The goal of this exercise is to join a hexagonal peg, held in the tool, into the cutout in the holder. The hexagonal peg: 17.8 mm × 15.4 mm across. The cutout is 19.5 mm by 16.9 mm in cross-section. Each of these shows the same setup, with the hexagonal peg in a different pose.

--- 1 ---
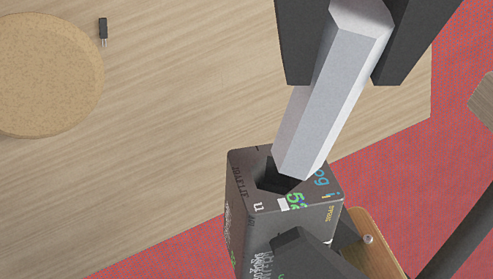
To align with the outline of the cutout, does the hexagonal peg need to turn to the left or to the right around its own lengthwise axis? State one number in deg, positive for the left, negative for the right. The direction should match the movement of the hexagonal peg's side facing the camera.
1.1
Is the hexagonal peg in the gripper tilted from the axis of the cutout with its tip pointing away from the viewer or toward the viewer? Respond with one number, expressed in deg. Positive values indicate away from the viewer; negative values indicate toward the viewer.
8.5

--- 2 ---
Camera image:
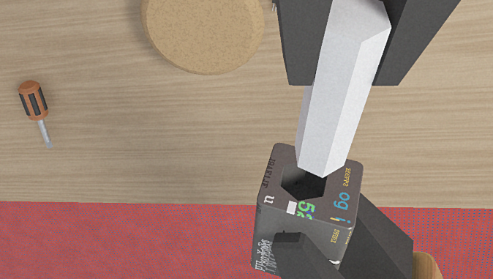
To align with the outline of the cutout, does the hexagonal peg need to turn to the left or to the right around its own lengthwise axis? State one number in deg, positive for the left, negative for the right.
19.0
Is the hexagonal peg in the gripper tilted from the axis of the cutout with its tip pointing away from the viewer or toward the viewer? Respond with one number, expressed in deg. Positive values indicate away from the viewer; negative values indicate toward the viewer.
7.5
